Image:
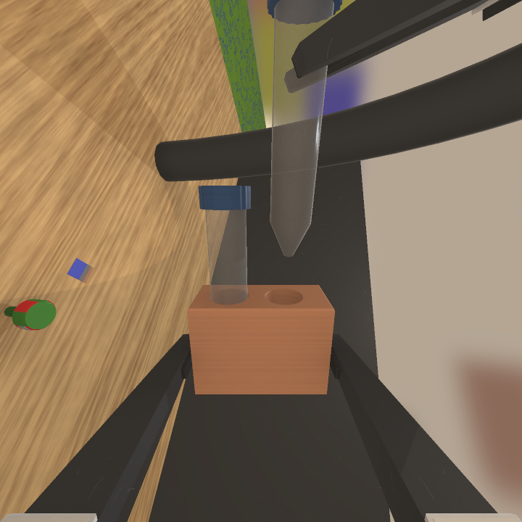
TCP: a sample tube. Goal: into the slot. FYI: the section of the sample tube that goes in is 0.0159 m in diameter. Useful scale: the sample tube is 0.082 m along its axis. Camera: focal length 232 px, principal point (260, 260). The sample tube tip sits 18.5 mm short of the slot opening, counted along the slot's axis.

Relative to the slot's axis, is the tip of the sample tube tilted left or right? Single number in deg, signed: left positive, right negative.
1

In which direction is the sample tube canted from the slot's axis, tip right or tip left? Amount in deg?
left, 1 degree

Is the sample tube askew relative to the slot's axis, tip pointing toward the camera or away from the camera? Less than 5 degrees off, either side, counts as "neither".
away

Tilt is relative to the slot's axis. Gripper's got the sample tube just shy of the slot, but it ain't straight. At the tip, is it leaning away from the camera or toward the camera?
Away

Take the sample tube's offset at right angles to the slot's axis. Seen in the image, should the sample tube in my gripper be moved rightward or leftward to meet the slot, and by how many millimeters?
Leftward, 1 mm
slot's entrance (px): (283, 296)
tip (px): (288, 254)
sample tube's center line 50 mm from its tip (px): (297, 114)
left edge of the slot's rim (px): (264, 295)
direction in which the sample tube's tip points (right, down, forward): [0.00, 0.89, 0.46]
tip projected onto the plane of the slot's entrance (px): (286, 295)
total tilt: 11 degrees
